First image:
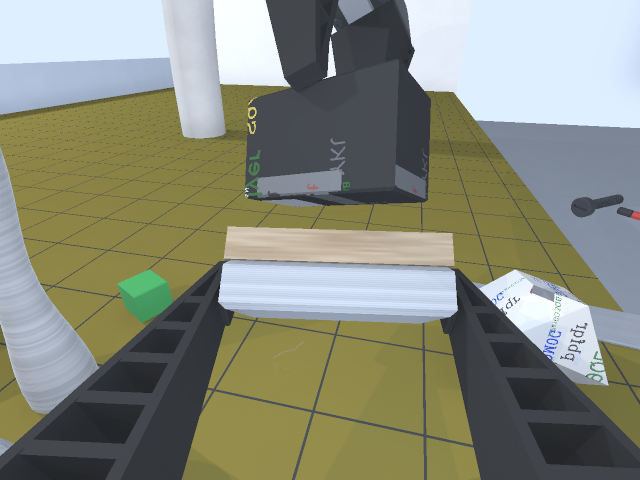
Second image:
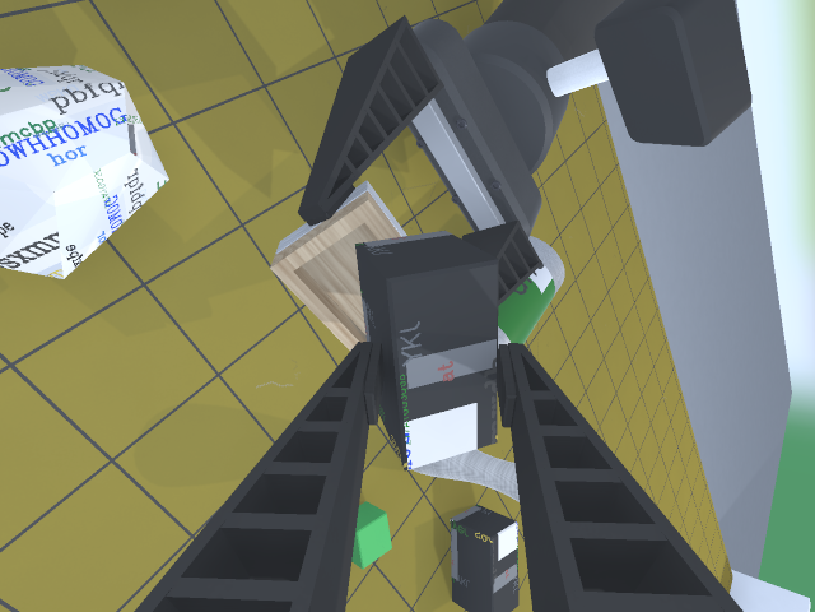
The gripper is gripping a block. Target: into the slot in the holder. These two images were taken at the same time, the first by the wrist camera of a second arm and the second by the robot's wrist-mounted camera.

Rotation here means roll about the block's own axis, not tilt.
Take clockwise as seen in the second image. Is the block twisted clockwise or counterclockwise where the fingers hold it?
Counterclockwise
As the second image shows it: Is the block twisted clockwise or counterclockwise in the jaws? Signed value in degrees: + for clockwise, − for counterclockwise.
-3
